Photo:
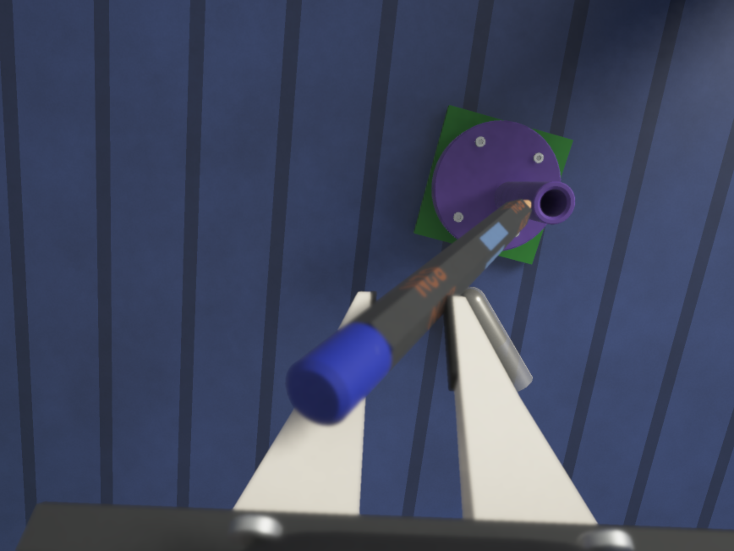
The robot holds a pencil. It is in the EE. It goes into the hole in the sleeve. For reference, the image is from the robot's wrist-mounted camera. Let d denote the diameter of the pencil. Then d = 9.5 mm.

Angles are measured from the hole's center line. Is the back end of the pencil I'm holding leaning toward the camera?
Yes.

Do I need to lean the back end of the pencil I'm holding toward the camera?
No.

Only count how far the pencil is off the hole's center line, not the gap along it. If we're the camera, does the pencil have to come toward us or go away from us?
away from us

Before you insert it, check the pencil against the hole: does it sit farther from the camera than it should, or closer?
Closer

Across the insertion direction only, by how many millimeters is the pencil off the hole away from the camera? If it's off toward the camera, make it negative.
-10.9 mm

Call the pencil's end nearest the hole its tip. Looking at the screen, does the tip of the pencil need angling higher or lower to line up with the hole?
Lower

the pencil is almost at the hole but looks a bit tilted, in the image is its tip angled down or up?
its tip is angled up.

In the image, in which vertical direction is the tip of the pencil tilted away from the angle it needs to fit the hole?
Up
